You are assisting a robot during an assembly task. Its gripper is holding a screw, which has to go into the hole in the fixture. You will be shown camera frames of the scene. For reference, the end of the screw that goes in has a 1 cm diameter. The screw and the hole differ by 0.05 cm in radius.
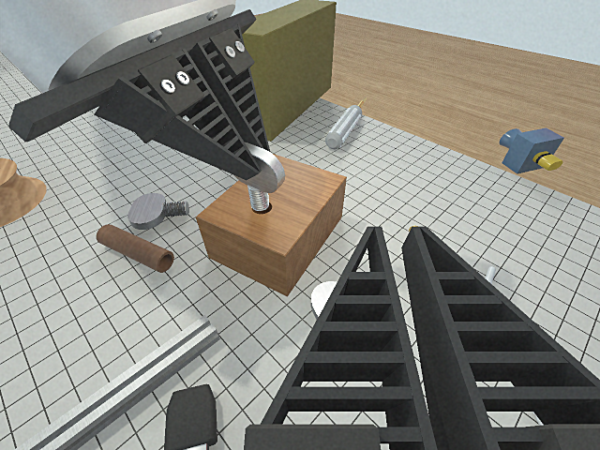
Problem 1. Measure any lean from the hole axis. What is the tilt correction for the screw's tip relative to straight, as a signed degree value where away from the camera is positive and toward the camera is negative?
-6°

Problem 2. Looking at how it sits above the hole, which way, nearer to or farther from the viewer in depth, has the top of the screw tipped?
Toward the viewer

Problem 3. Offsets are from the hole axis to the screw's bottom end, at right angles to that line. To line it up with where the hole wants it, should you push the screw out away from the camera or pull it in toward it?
Pull in
